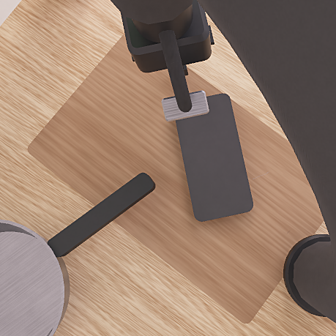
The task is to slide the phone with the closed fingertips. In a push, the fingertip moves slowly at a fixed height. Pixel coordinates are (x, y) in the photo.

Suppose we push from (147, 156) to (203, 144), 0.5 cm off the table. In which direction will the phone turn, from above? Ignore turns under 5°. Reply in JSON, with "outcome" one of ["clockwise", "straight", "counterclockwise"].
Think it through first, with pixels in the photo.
In the photo, it goes mostly right.
The center of mass is at (212, 156).
The push's line passes above the center of mass.
Pushing right, above the center of mass, turns it clockwise.
Answer: {"outcome": "clockwise"}
